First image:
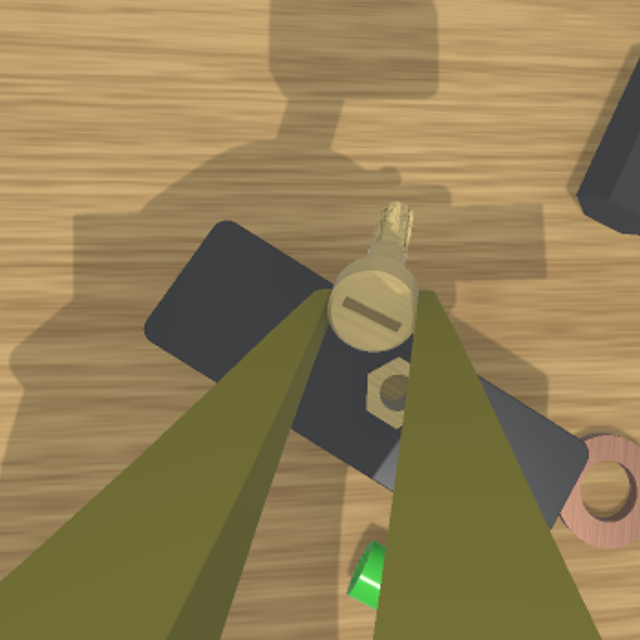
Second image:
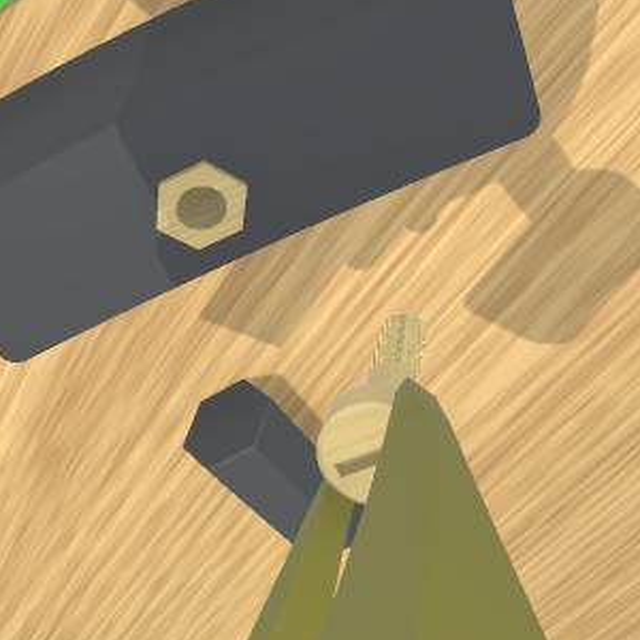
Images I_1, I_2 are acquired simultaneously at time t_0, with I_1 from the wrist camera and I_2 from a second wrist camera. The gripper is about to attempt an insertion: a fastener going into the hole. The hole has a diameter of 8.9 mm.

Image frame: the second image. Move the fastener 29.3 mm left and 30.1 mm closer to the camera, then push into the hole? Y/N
No. Swing the fastener's rear end 14° right and 27° farther from the camera, pivoting on its tip. Then make that move, and slide it straight in.

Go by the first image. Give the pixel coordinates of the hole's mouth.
(397, 392)

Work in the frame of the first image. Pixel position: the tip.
(396, 216)

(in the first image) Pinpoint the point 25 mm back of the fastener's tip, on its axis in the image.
(386, 255)

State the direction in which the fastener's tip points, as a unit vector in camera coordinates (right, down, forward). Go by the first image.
[0.00, -0.35, 0.94]

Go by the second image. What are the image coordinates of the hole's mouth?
(201, 208)

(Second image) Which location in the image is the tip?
(404, 331)

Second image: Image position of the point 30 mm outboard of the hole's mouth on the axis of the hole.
(214, 323)

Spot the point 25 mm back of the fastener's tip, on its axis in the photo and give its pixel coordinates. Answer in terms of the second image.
(391, 382)

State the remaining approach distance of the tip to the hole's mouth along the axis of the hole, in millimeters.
11.3 mm

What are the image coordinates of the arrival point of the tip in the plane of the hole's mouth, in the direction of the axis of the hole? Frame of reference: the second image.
(390, 293)

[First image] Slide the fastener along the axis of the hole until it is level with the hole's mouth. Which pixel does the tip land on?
(394, 224)

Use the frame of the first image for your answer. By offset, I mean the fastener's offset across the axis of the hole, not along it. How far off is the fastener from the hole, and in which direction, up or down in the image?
42.0 mm up

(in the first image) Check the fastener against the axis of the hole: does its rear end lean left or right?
left

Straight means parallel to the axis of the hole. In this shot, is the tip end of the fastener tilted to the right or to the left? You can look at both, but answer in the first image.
It's tilted to the right.

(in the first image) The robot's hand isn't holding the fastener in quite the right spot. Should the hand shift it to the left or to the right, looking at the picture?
It should shift it to the right.

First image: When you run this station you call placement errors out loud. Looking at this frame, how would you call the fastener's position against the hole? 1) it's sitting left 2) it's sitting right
1

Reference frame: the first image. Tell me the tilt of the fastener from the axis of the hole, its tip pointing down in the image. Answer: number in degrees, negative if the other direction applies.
-30

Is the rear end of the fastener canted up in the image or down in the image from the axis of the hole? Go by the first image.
down
